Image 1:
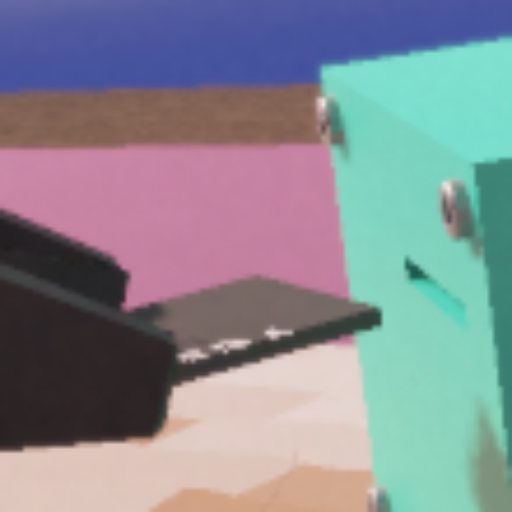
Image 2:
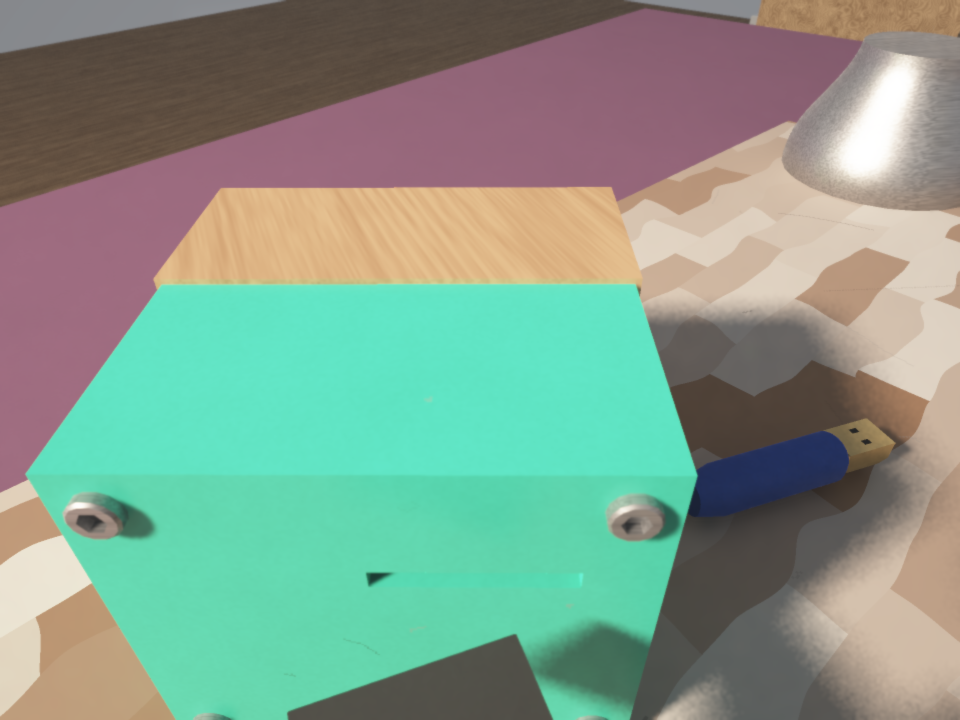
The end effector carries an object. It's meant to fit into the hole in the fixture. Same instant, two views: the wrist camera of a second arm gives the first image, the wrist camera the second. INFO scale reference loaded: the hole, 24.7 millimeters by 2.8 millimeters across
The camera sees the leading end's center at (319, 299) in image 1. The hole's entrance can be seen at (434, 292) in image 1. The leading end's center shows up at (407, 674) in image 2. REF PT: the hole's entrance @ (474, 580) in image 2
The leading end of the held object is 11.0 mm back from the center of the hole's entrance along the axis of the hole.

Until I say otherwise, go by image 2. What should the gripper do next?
Tilt the object's rear end 20° to the left, pivoting on its leading end. Move the object 6.7 mm to the right and 0.8 mm toward the viewer. Then slide it straight in.

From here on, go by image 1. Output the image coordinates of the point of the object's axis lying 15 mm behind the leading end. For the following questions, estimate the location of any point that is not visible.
(196, 333)

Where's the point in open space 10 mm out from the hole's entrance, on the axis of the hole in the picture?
(341, 309)

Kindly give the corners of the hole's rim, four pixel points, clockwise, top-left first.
(404, 255), (464, 305), (468, 332), (407, 280)

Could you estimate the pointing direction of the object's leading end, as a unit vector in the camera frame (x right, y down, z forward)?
[0.78, -0.23, 0.58]

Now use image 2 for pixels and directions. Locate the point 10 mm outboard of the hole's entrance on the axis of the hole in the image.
(472, 664)

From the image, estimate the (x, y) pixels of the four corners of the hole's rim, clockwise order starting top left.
(365, 572), (583, 573), (580, 587), (368, 587)

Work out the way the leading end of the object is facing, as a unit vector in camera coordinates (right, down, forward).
[-0.34, -0.57, 0.75]

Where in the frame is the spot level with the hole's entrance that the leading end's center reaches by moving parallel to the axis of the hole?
(416, 581)

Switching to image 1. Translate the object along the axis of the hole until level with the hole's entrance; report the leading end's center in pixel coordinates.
(419, 281)

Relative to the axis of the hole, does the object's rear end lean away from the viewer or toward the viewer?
toward

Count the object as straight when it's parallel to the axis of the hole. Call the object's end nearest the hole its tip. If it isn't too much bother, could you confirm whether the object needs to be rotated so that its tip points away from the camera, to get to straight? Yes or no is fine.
No

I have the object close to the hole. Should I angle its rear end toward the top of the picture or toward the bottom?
Top

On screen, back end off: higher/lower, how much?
Lower, 5°
